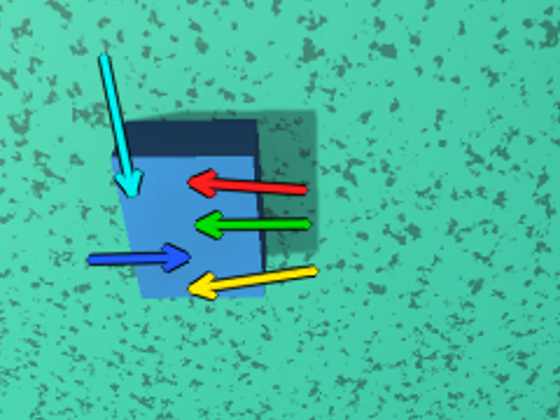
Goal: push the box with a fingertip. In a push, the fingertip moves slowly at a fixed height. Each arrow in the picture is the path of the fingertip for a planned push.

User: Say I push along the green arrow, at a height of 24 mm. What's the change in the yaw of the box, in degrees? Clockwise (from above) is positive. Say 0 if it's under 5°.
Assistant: 0
